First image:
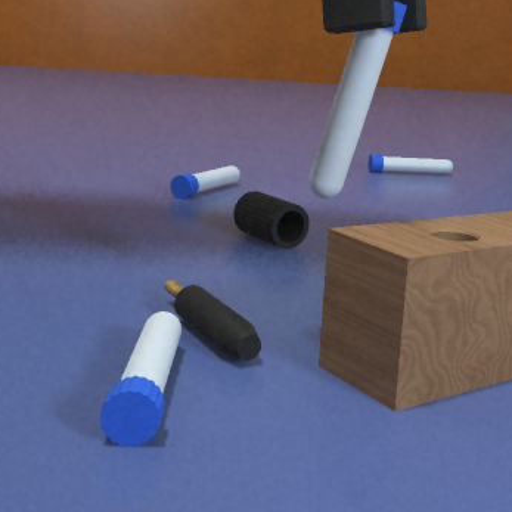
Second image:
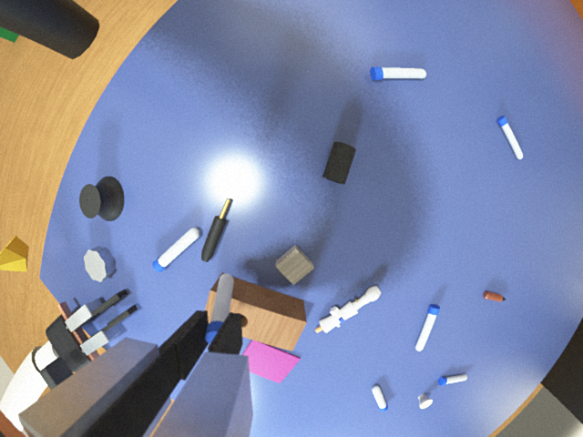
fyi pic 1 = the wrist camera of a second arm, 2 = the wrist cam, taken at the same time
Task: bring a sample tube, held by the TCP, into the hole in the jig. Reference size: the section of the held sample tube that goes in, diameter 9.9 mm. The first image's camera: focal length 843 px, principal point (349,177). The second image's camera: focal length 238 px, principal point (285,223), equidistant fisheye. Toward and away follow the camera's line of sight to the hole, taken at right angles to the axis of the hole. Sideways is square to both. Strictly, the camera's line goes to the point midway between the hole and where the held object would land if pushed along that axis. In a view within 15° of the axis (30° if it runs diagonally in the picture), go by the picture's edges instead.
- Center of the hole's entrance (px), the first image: (454,234)
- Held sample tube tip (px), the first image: (321,197)
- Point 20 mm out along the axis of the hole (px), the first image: (461,160)
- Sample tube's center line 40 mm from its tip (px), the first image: (365,61)
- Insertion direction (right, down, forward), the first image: [-0.08, 0.98, 0.16]
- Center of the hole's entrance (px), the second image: (239,321)
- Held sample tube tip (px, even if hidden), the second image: (227,276)
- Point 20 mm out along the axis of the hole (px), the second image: (234,336)
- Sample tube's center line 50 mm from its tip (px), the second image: (218,328)
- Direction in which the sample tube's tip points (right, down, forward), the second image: [-0.11, -0.37, 0.92]
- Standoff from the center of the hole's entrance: 4 mm
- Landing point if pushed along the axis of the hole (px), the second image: (228,274)
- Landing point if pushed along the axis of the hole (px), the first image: (319,211)
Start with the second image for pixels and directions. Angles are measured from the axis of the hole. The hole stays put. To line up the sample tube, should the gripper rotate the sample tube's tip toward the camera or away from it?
Rotate the tip 9° away from the camera.
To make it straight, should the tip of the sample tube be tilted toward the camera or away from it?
The tip should be tilted 9° away from the camera.
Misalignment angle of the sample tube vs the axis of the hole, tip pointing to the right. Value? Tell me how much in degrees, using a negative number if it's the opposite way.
-11
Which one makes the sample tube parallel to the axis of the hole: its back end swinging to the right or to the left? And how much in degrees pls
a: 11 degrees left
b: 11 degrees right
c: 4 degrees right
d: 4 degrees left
a
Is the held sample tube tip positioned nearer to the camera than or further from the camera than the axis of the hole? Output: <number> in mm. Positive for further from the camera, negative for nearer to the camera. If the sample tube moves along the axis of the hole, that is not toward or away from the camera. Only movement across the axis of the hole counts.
-34
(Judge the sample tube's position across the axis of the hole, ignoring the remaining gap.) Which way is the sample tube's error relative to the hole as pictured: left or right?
Left
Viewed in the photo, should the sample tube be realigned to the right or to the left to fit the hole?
Right
